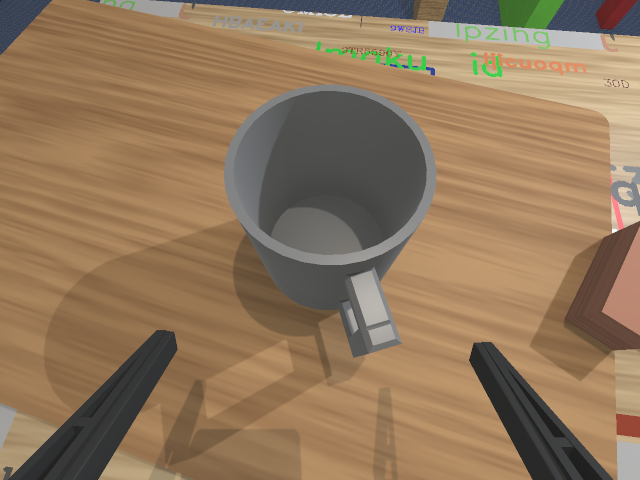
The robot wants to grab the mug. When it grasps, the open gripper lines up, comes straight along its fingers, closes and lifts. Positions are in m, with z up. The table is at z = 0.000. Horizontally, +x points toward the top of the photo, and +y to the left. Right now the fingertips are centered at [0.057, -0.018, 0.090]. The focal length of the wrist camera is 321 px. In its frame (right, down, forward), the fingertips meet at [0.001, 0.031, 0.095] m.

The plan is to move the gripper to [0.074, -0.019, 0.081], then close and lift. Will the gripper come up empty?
Yes.
